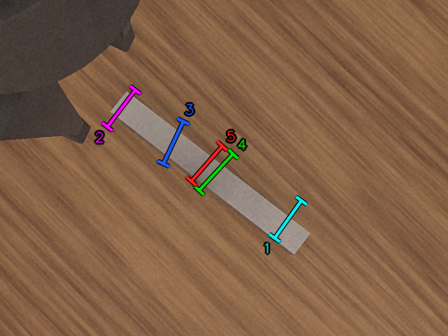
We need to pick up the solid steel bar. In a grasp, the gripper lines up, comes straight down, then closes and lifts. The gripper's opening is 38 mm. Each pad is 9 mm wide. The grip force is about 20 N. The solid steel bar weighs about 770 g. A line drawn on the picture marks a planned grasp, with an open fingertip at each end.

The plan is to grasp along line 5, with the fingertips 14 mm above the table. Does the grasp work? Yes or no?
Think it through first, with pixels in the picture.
Open fingertips: (191, 181) and (222, 146)
Way in: clear.
The fingers overlap it by 12 mm from their tips.
Width at the pads: 20 mm
Once gripped, the pads press on it head-on.
Weight: about 770 g
Center of mass: (209, 174), 8 mm horizontally from the middle of where it's gripped
The pads can hold that.
Answer: Yes
